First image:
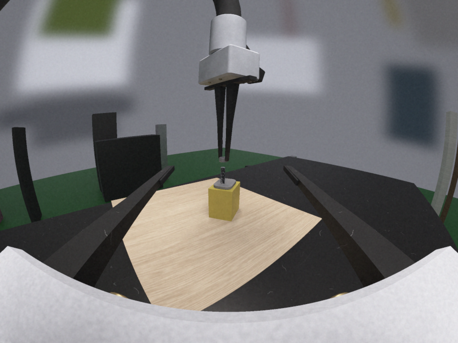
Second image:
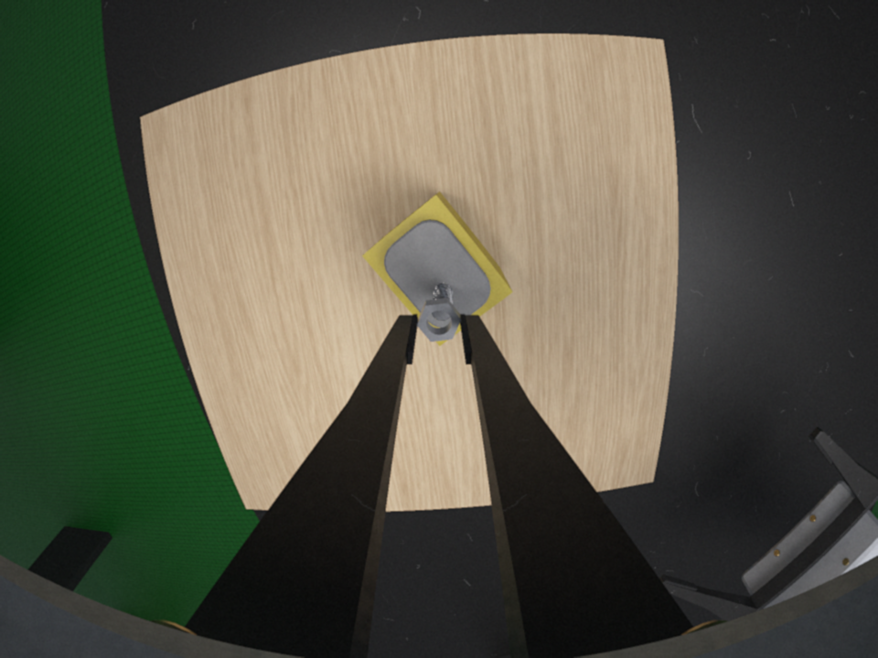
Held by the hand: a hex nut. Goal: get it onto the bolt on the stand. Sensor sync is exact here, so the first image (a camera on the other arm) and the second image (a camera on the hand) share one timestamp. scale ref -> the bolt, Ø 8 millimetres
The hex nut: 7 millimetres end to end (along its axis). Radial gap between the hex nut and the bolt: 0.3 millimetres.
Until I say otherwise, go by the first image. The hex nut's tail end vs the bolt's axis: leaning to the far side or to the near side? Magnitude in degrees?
near side, 2 degrees

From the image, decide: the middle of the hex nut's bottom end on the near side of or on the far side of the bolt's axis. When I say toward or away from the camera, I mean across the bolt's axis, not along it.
far side

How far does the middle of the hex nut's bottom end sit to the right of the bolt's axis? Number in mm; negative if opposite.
+0.6
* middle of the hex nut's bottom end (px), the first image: [223, 161]
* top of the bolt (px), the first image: [222, 167]
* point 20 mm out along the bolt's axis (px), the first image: [223, 155]
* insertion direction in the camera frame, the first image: [-0.02, 0.96, 0.27]
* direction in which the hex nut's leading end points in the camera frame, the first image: [-0.04, 0.95, 0.30]
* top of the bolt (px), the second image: [441, 311]
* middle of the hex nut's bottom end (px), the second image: [438, 316]
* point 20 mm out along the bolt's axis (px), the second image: [440, 329]
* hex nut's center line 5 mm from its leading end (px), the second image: [439, 321]
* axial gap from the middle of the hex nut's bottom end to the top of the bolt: 9.8 mm
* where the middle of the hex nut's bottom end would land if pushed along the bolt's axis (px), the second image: [439, 308]
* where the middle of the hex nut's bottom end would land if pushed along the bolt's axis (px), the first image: [223, 167]

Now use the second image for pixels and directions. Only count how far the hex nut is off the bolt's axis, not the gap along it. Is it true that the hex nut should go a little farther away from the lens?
Yes

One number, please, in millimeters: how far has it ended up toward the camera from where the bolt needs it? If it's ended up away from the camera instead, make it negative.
+1.1 mm
